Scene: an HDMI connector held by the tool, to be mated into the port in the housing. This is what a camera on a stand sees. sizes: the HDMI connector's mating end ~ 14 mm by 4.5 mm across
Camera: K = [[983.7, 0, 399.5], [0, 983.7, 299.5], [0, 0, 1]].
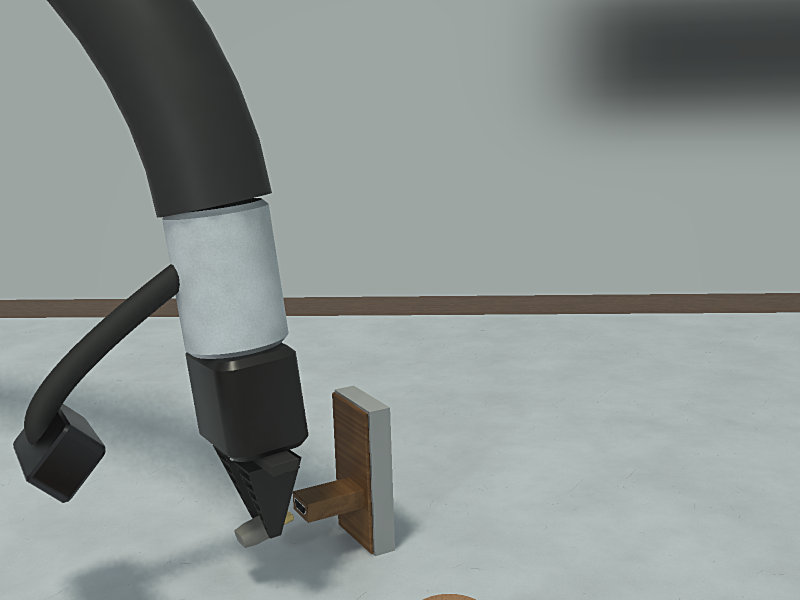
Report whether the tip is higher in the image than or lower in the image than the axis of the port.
lower
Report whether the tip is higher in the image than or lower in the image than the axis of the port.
lower
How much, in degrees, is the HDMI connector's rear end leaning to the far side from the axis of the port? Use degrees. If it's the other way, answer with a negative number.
5.5
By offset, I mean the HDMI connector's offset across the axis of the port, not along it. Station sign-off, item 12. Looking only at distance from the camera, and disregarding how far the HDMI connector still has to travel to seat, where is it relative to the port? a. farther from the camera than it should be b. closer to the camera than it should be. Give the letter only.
b
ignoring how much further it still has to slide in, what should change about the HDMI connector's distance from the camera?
make it farther
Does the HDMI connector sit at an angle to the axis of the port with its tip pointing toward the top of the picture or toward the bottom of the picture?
up
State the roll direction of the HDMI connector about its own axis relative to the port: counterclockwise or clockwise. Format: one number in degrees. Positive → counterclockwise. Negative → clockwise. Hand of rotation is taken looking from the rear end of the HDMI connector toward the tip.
4.8
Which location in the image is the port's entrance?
(300, 507)
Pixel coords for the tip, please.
(289, 514)
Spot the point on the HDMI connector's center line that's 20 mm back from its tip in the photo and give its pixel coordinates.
(257, 530)
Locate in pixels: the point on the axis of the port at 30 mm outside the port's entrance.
(250, 519)
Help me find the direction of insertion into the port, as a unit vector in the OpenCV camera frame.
[0.88, -0.14, 0.46]
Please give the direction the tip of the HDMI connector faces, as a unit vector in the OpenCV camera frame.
[0.84, -0.36, 0.40]
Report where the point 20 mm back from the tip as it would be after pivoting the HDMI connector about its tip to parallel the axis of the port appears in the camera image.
(255, 522)
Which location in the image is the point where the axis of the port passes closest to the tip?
(284, 511)
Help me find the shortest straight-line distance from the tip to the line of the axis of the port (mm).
8 mm
